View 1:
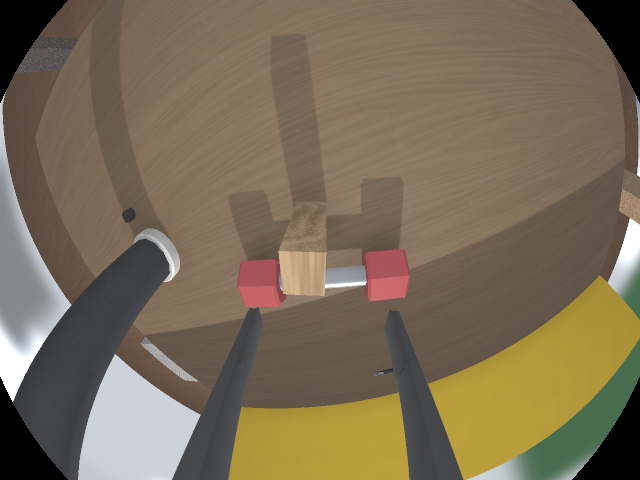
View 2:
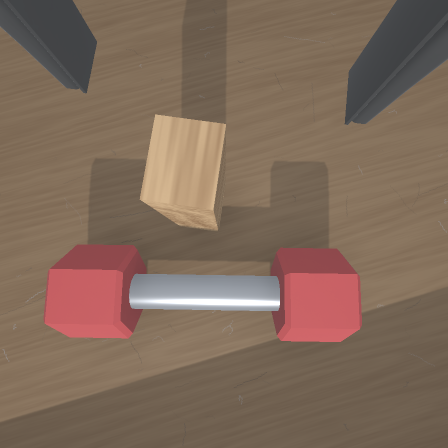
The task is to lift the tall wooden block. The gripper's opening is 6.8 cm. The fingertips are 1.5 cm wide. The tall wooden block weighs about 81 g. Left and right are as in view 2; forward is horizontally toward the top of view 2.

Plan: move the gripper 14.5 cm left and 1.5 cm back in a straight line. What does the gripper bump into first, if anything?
Nothing
